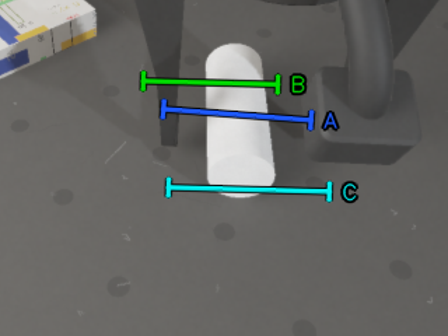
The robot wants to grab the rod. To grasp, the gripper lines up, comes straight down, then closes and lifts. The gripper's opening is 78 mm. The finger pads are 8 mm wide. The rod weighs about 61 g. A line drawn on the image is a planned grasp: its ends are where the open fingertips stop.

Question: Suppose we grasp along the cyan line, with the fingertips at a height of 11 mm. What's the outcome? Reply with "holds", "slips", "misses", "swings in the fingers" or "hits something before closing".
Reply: slips
